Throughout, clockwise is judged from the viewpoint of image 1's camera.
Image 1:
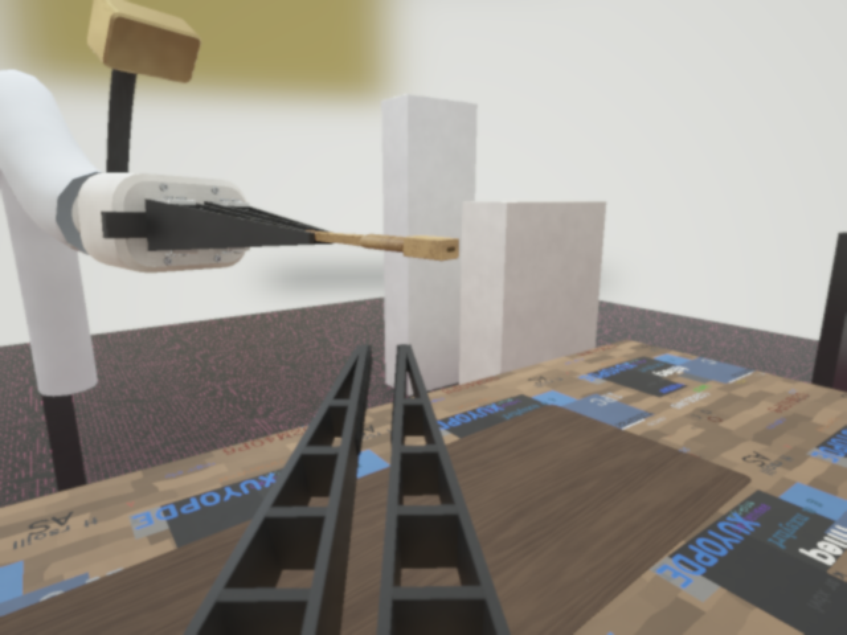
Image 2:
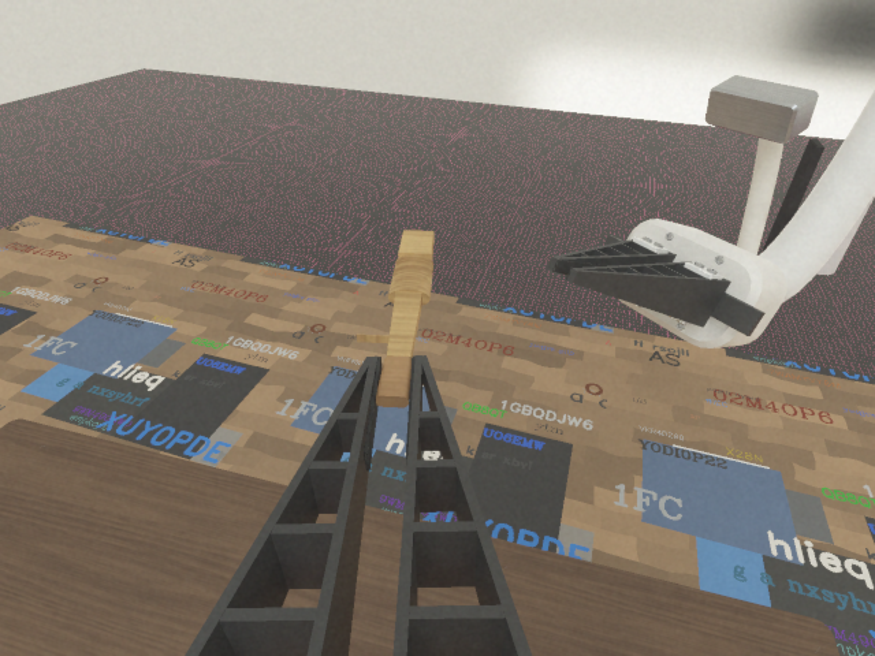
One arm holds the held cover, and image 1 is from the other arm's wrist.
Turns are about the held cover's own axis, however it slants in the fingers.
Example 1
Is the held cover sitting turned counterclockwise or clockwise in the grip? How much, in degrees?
3° counterclockwise

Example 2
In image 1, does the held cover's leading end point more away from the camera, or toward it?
toward
